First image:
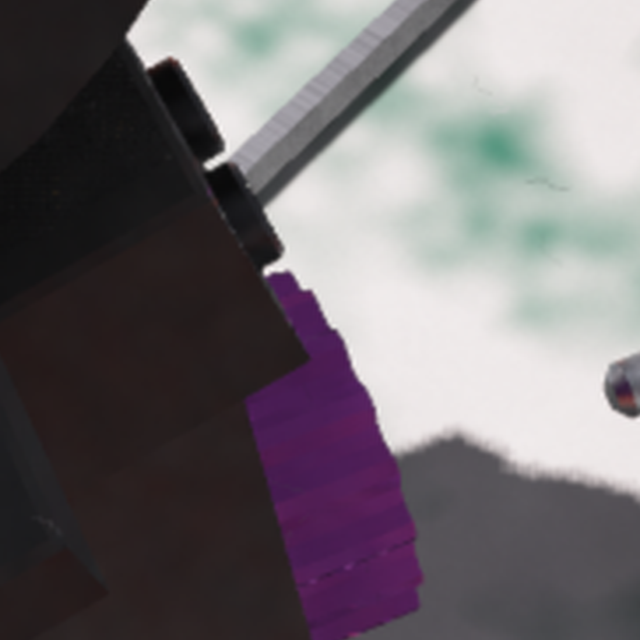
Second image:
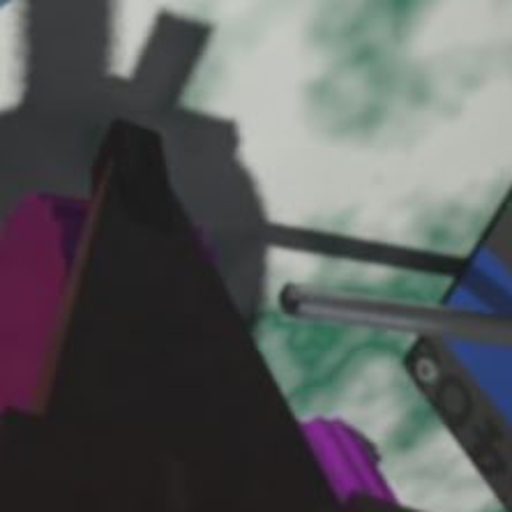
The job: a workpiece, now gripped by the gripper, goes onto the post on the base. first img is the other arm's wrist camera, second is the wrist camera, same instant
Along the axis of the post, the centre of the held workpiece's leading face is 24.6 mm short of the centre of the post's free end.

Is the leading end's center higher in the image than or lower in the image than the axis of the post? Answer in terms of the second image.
Lower

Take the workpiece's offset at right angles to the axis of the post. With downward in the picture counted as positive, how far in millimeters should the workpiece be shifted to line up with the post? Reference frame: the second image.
-5 mm

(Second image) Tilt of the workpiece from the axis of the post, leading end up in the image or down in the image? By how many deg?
Up, 1°

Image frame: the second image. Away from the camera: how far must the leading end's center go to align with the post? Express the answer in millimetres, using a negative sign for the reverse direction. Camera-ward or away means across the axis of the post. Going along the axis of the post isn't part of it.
6

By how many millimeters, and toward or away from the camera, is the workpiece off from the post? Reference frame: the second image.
6 mm toward the camera.
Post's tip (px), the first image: (610, 395)
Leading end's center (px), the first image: (344, 442)
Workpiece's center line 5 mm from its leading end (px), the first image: (287, 465)
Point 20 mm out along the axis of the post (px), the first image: (398, 478)
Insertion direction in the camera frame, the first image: [0.90, -0.36, 0.25]
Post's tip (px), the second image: (283, 298)
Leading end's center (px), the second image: (168, 321)
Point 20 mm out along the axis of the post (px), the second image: (176, 282)
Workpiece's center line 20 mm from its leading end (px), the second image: (40, 306)
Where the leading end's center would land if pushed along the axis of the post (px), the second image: (308, 339)
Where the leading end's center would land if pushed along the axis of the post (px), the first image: (617, 337)

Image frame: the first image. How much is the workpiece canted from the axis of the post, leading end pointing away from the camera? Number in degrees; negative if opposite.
0
